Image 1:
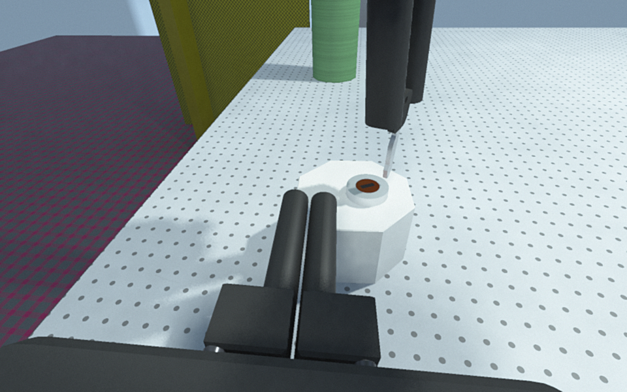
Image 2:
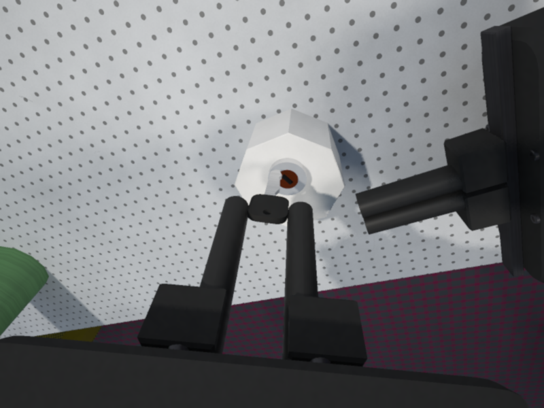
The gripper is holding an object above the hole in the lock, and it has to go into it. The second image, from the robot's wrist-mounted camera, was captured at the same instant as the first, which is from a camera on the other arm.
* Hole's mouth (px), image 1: (367, 185)
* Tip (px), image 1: (385, 177)
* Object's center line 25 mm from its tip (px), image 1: (394, 135)
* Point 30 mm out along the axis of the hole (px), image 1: (372, 136)
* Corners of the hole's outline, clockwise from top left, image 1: (360, 185), (372, 182), (375, 185), (362, 188)
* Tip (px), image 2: (277, 171)
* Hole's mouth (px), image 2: (287, 179)
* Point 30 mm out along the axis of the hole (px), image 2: (284, 209)
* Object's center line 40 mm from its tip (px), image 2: (268, 211)
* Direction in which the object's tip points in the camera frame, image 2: [0.12, -0.54, 0.83]
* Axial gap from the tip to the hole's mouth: 4.7 mm
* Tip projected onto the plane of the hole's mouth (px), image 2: (278, 167)
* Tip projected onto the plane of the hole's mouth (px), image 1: (384, 184)
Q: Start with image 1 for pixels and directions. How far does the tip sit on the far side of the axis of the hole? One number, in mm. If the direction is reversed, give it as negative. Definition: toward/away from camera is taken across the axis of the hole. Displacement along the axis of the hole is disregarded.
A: 3.3
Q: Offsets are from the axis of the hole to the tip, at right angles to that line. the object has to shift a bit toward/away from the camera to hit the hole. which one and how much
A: toward, 3.3 mm
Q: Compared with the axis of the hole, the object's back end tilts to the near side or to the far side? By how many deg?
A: Far side, 1 degree
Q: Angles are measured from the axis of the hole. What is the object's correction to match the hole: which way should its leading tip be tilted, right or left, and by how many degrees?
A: Right, 3 degrees
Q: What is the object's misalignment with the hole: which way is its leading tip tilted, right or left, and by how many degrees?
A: Left, 3 degrees
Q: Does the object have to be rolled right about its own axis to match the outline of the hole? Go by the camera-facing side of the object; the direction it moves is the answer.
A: No
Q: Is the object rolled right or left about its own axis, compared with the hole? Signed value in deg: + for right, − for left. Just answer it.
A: 39
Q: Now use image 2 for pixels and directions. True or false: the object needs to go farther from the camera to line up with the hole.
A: True
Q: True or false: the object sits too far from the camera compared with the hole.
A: False
